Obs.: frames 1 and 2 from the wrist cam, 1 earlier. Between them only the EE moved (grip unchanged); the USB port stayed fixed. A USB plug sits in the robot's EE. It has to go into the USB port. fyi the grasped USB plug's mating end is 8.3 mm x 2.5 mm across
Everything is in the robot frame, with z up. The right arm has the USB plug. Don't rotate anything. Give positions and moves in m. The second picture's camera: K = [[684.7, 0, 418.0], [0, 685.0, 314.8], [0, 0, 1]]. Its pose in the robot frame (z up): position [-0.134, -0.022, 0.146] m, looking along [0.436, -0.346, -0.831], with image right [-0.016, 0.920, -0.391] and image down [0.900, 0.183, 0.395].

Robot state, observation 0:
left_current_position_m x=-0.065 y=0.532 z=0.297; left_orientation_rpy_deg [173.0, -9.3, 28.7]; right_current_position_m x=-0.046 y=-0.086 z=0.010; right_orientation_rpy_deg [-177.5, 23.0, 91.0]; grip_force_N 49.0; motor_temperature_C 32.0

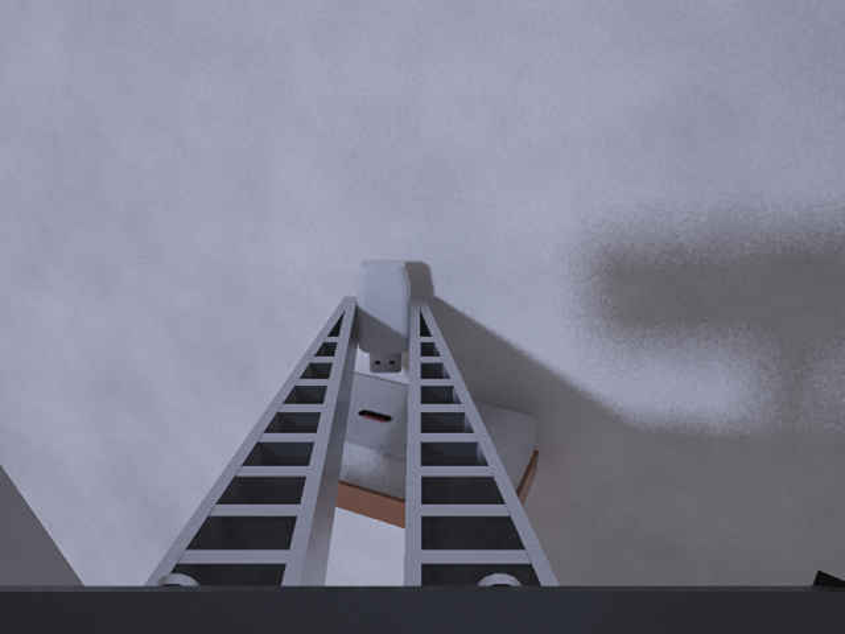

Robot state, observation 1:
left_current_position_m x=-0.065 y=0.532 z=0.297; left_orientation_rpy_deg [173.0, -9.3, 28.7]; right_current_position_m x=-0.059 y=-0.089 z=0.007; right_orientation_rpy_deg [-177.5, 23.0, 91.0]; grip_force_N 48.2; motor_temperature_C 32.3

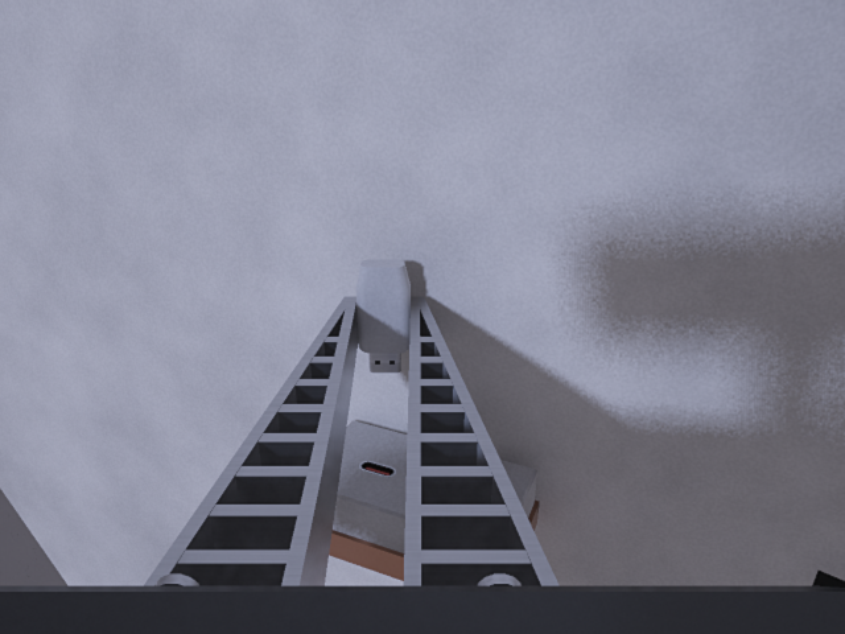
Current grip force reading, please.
48.2 N
